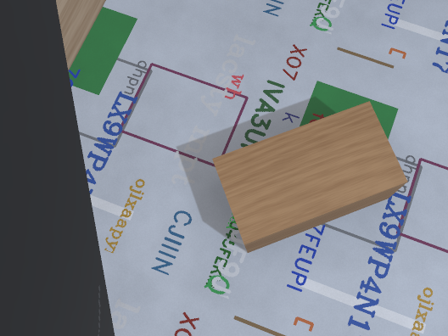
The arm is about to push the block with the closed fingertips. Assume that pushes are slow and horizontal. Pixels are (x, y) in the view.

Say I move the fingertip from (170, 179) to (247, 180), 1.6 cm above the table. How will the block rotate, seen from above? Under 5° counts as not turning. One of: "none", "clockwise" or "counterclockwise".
none
